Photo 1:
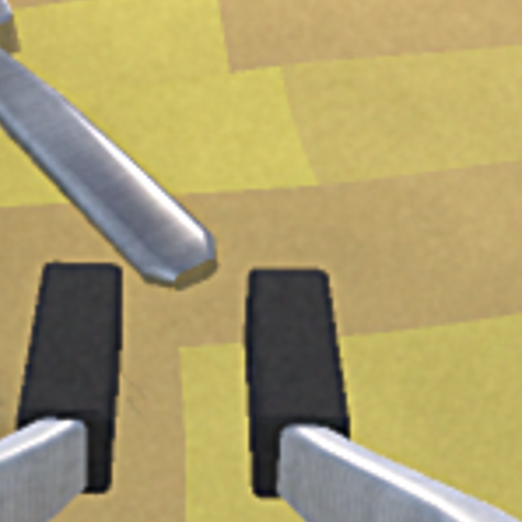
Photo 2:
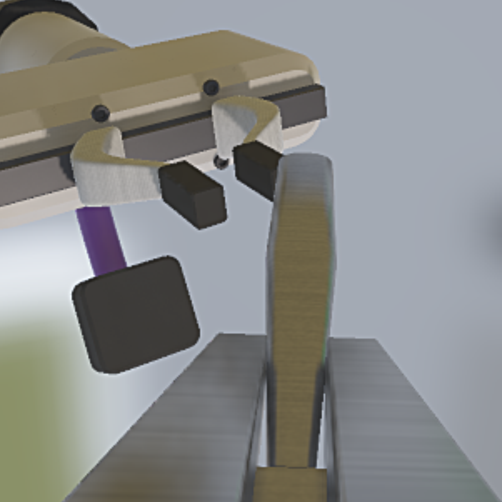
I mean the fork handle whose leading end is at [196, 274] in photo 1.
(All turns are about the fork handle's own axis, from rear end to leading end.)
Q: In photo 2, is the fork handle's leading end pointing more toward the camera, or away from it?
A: Away
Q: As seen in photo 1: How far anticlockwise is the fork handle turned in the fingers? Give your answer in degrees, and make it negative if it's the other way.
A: 0
